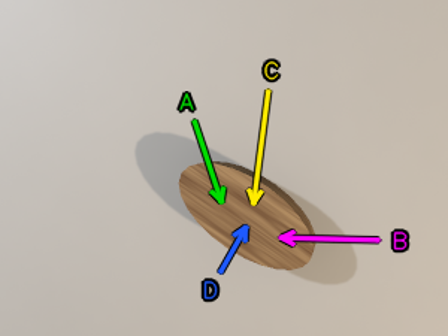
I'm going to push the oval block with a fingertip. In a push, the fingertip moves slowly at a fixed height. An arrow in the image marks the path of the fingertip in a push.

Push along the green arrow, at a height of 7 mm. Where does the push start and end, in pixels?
From (194, 121) to (221, 201)

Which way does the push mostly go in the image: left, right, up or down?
down

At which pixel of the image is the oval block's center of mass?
(251, 215)

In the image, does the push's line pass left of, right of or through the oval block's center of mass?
Left of it

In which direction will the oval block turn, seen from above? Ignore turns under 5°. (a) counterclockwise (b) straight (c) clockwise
a
